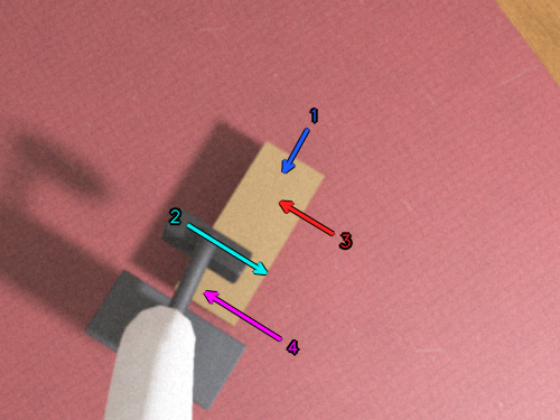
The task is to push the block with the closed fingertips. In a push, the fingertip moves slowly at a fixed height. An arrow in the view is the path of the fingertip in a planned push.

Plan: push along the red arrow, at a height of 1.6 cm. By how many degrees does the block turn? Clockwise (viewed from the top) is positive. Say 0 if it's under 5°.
-17
